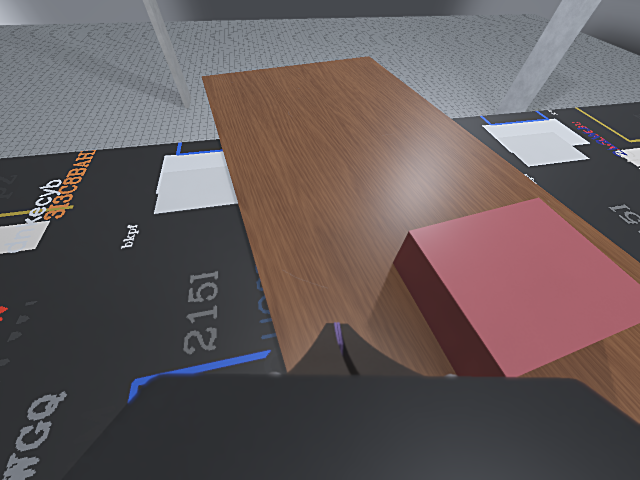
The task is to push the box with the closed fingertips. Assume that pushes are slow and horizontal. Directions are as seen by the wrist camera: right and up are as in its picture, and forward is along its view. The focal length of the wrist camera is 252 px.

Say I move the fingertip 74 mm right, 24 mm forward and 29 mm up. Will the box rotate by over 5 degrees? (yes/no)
yes

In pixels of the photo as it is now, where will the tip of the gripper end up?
(478, 256)

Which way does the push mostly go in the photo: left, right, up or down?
right

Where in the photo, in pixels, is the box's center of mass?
(506, 282)

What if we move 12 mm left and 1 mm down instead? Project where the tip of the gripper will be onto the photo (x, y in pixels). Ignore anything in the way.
(306, 332)

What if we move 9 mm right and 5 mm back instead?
(360, 334)
